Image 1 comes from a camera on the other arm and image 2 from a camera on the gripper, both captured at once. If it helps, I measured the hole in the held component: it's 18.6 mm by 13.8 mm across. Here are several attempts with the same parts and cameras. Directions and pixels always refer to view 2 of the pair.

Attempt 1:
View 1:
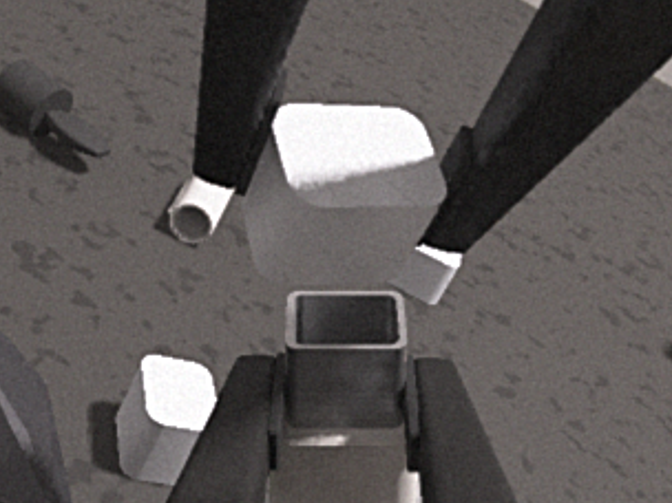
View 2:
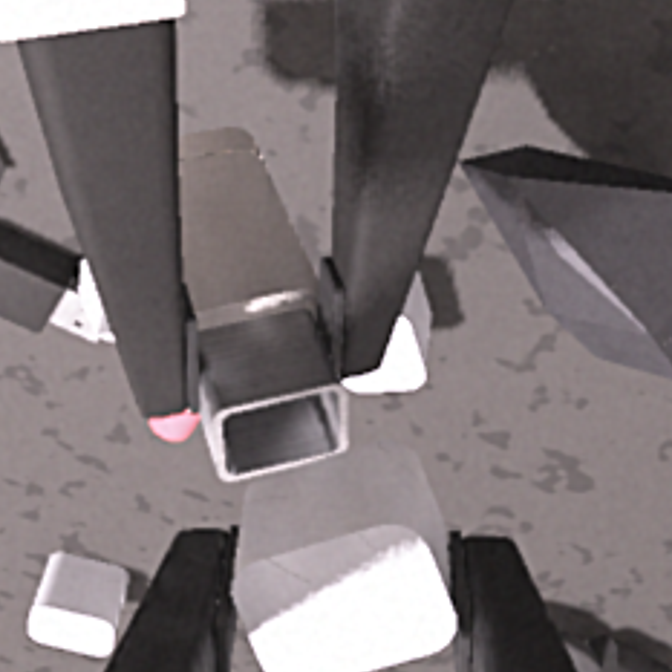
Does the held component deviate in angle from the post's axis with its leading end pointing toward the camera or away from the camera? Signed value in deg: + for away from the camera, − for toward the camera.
+18.6

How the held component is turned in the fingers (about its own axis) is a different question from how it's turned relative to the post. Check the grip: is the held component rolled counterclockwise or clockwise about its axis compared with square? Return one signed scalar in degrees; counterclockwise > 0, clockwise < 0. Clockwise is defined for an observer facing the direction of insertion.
+20.7

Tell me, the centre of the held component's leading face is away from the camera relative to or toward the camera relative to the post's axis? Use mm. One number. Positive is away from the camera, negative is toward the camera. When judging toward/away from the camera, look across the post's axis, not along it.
+1.1

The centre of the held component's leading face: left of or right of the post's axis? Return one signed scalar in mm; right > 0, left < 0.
+3.6

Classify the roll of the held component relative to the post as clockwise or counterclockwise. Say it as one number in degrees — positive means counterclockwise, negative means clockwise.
+16.5
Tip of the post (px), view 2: (282, 433)
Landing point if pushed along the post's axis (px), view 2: (309, 428)
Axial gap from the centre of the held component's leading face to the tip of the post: 15.3 mm

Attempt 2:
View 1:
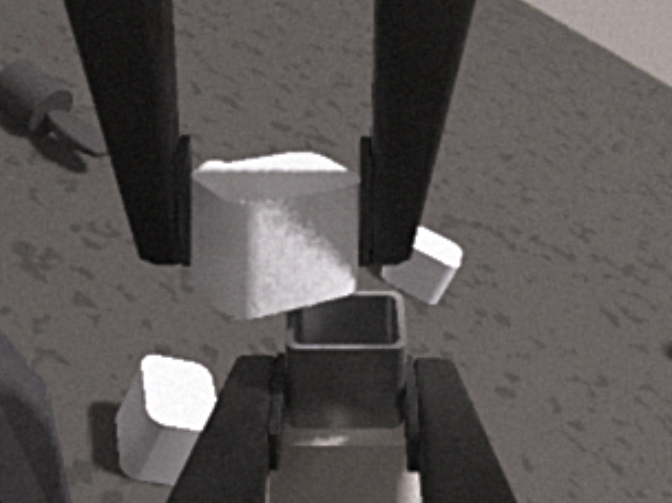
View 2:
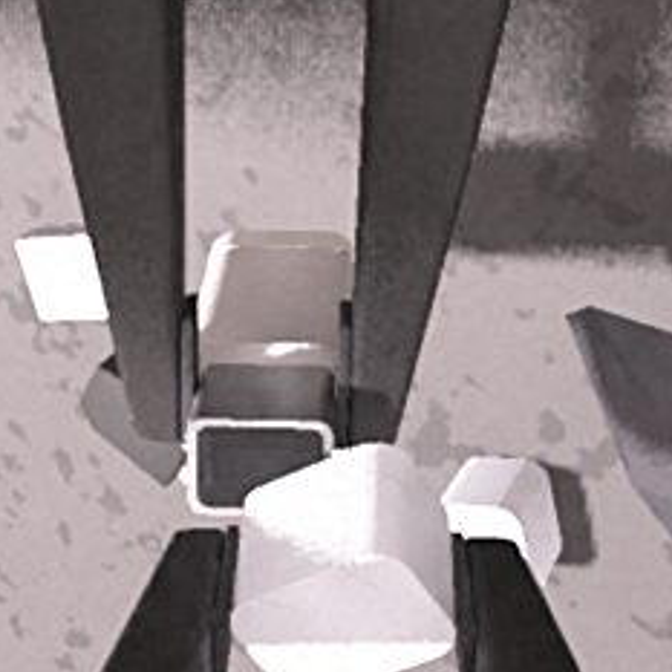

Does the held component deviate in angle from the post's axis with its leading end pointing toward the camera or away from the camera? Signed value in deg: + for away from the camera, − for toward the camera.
-14.0

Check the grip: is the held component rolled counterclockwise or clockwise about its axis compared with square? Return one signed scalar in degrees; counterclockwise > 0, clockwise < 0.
+32.0

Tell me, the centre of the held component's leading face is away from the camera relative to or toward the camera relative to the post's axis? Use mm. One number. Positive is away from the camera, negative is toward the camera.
+3.4

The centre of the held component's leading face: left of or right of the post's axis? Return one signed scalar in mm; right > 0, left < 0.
+11.0

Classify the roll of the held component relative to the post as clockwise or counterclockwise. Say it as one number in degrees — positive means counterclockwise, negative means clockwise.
+31.8
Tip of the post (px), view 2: (259, 468)
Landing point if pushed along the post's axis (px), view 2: (347, 500)
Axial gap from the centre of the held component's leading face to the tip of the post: 3.0 mm

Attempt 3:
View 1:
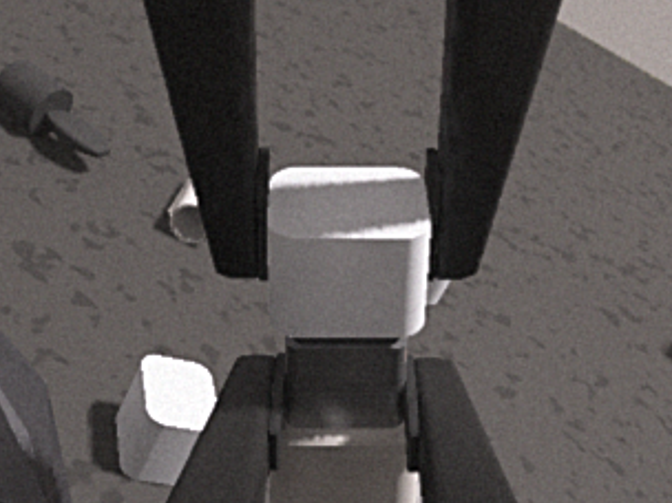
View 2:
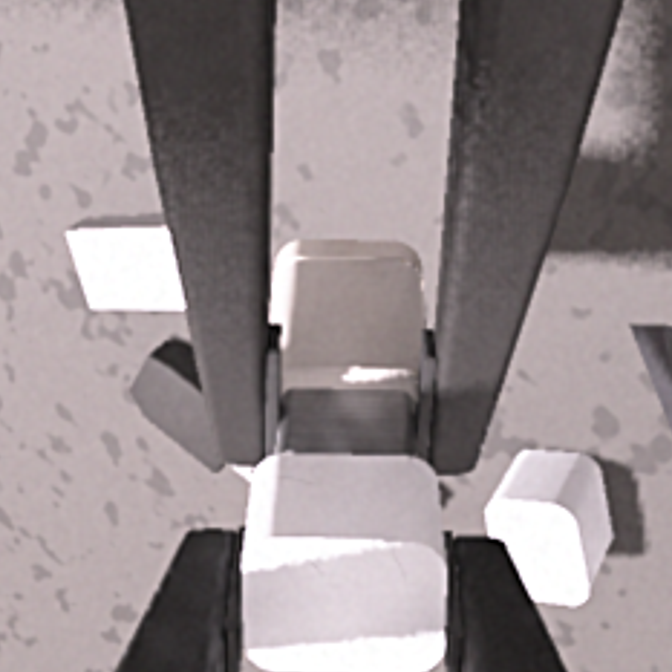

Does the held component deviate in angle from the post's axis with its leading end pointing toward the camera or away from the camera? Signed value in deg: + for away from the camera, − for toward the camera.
0.0

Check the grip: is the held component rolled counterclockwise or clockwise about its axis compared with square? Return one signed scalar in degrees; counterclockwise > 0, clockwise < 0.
0.0

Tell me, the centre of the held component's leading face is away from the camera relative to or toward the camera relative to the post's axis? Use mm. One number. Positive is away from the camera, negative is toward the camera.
0.0

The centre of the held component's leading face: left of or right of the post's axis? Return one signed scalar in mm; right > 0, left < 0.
0.0

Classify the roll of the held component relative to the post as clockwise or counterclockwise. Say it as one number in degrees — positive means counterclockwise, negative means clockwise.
0.0
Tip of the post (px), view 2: (345, 498)
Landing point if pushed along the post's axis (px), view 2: (345, 498)
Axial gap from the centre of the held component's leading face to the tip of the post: 3.7 mm

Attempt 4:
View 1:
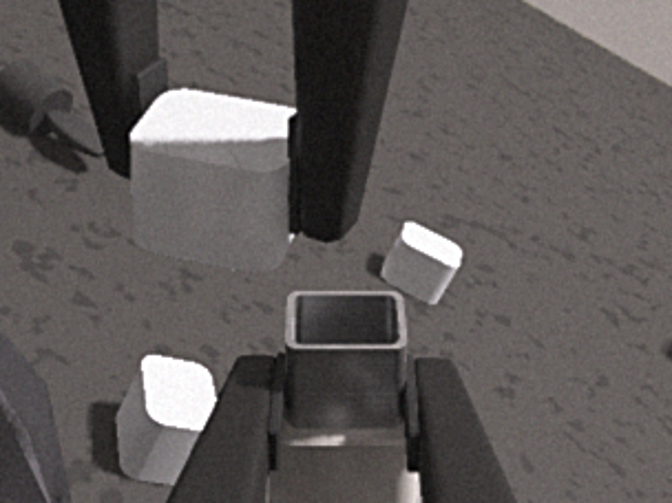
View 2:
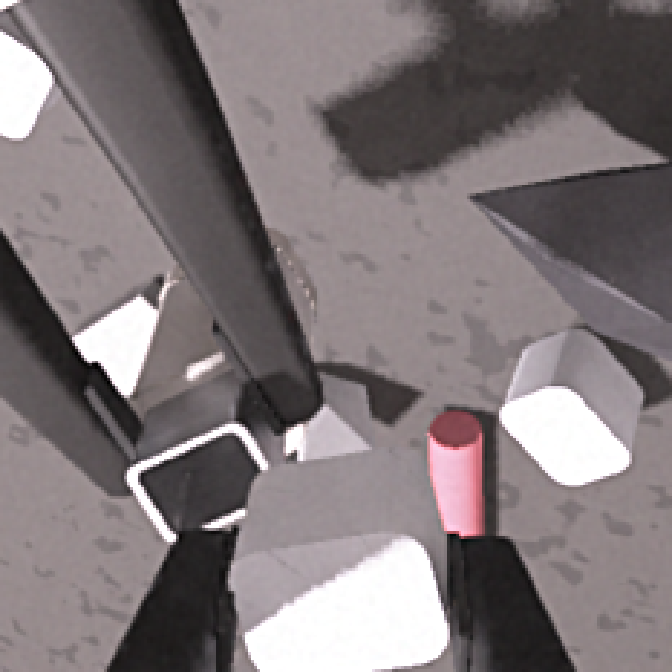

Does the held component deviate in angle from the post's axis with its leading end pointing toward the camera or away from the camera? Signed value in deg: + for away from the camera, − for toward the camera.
-0.9

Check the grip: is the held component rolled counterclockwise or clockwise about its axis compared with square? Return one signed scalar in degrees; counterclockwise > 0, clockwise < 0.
+15.2

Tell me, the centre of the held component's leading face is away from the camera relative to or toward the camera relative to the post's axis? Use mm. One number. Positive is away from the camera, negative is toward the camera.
-6.2

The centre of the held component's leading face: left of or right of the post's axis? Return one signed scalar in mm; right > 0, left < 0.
+18.6

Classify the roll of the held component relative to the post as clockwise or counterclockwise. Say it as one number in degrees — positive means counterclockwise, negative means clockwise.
-13.0
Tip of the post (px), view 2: (204, 484)
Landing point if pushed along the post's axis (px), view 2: (350, 458)
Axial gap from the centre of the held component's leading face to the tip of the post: 12.8 mm

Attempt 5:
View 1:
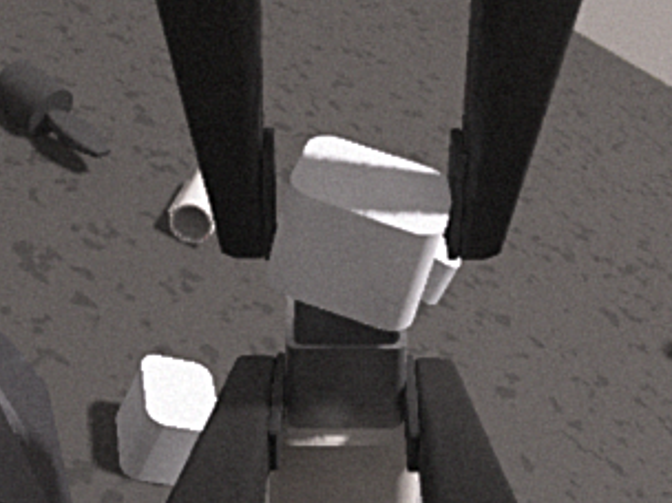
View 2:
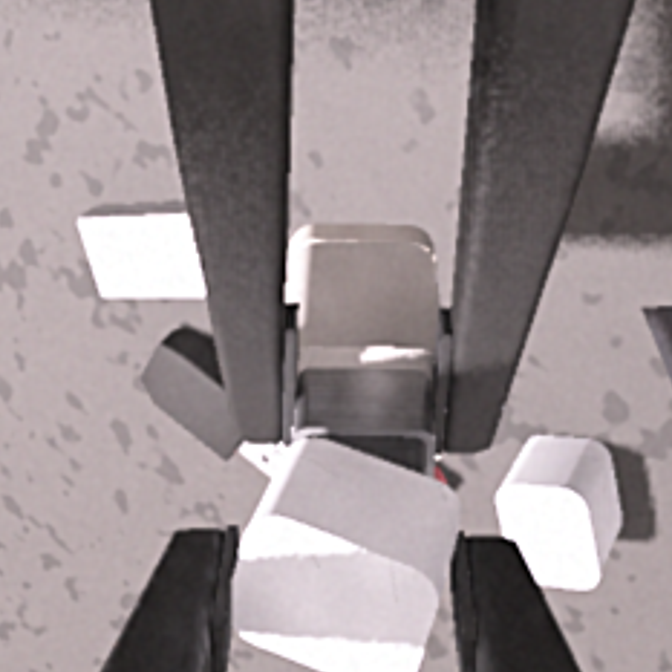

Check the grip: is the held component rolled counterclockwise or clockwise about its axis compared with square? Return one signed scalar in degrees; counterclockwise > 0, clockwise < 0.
-14.1

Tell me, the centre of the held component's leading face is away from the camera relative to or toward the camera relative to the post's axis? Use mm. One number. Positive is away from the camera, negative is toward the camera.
+2.0

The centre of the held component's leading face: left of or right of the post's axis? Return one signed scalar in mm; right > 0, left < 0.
+0.1

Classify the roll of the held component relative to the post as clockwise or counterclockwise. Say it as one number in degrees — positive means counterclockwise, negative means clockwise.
-14.1
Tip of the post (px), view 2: (363, 475)
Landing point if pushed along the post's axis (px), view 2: (363, 489)
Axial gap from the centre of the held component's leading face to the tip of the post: 5.9 mm

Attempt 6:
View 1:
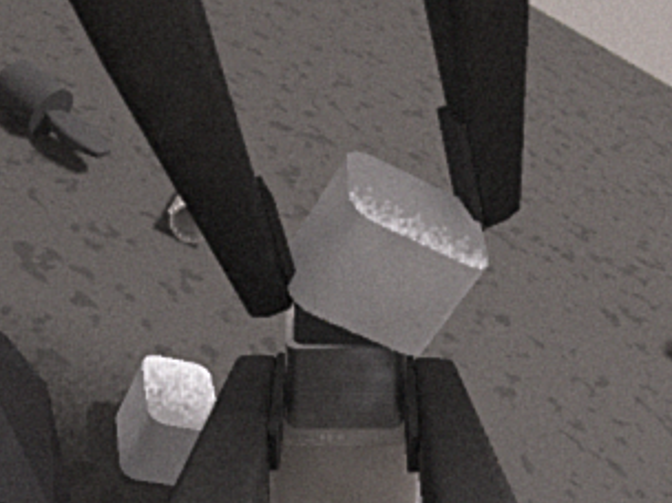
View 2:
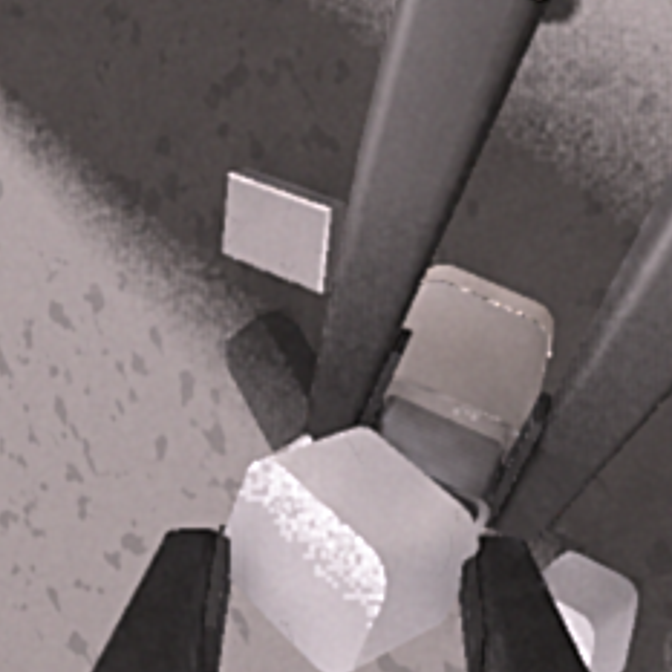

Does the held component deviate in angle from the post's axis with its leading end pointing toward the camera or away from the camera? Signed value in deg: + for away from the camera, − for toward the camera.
+0.1

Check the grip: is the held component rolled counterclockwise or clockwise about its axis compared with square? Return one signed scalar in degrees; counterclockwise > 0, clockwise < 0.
-24.2

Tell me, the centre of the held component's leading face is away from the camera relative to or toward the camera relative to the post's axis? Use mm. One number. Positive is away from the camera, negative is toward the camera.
-1.5

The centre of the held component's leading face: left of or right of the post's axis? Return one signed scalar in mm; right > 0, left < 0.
-1.2

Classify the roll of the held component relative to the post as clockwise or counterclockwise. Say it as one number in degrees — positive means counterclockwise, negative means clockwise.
-0.3
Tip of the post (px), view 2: (408, 516)
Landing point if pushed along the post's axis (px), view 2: (403, 502)
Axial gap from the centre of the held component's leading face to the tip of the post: 5.5 mm
